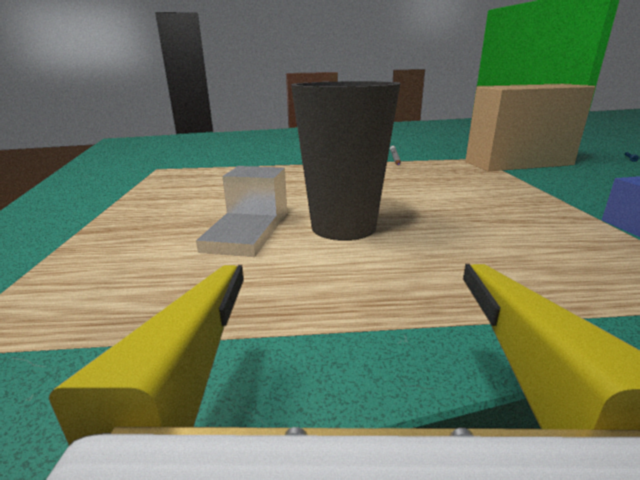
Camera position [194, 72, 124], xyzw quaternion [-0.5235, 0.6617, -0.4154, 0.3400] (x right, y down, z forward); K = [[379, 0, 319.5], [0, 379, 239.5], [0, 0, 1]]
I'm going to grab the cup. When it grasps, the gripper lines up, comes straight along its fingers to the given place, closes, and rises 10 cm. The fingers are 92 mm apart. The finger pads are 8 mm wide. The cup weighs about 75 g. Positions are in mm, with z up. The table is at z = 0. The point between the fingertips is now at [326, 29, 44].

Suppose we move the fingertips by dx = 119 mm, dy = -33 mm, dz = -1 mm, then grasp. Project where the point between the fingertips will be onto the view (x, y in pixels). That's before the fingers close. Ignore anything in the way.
[347, 186]

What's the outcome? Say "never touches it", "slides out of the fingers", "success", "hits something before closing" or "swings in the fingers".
slides out of the fingers

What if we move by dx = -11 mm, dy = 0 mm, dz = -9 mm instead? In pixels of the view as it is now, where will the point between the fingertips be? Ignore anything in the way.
[360, 303]

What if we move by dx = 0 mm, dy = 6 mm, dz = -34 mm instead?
[339, 339]

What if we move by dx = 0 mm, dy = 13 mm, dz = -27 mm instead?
[324, 327]
